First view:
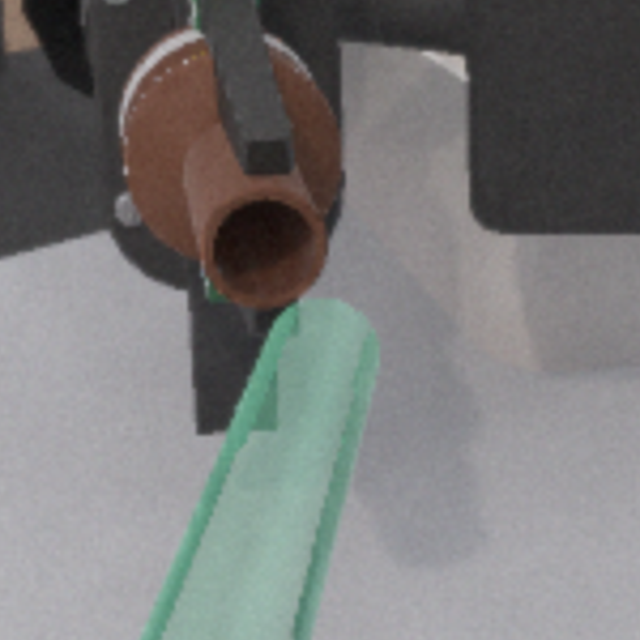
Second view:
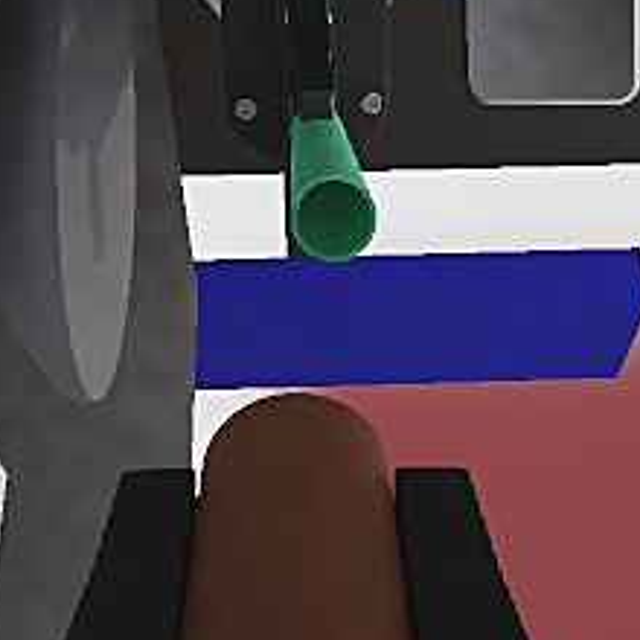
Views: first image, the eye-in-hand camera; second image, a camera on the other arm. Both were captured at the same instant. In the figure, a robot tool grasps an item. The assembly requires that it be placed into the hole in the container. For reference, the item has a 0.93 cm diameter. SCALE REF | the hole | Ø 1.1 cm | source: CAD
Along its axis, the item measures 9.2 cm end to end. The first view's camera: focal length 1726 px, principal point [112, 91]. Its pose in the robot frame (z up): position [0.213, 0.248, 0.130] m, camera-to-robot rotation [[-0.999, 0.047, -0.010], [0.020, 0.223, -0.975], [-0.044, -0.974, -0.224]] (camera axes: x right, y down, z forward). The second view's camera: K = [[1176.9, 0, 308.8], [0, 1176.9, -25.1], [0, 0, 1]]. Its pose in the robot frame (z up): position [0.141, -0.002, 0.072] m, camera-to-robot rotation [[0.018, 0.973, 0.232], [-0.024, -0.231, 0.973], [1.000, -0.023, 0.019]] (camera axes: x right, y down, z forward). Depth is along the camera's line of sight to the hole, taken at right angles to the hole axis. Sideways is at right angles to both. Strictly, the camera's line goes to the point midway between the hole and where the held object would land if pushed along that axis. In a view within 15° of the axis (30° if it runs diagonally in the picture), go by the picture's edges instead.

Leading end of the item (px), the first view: [323, 351]
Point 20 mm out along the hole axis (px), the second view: [295, 329]
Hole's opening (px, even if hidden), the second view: [295, 473]
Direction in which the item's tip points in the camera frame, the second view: [0.01, -0.03, -1.00]
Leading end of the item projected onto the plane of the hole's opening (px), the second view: [353, 463]
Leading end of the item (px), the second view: [333, 218]
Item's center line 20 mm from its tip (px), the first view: [289, 453]
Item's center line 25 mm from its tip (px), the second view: [327, 183]
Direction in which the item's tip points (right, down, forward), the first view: [0.24, -0.22, 0.95]
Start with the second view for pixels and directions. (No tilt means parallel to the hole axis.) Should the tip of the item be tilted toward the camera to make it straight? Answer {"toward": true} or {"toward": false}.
{"toward": false}
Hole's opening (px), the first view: [264, 249]
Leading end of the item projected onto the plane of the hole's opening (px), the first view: [269, 210]
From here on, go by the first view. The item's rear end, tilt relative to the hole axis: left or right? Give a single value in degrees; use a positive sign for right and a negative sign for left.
-14.3
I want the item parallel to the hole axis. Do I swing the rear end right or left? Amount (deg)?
14.3° right
